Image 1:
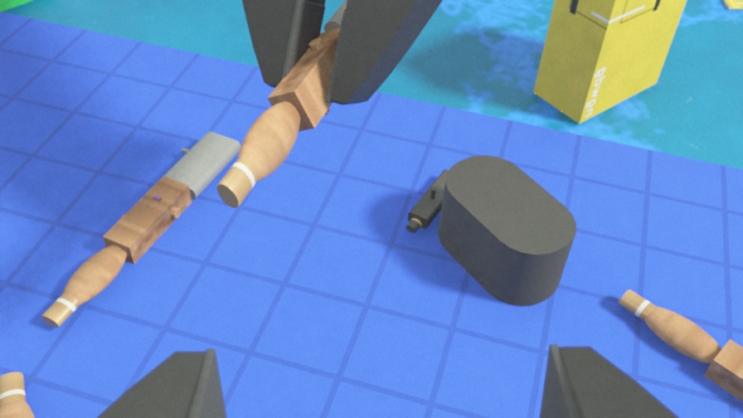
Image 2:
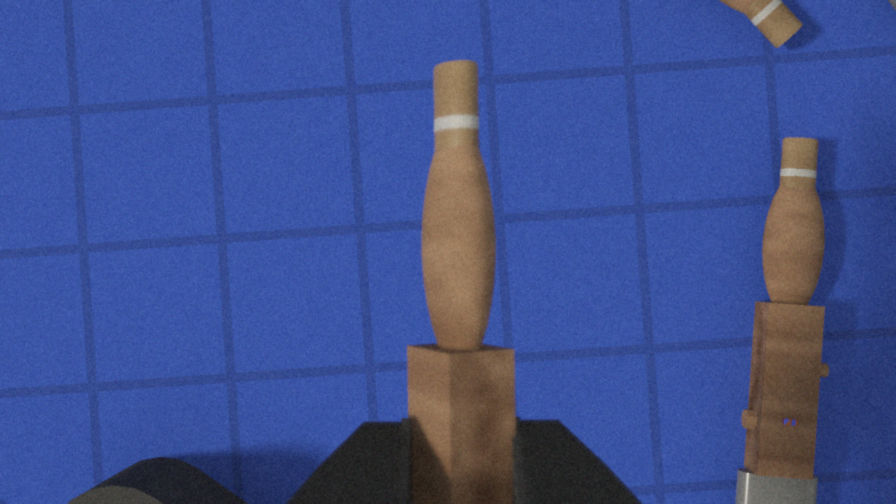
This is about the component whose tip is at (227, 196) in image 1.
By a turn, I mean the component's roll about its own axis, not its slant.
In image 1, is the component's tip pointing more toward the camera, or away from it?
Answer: toward
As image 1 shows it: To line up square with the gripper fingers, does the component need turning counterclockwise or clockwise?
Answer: clockwise
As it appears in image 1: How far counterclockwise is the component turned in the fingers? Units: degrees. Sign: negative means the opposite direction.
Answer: +28.4
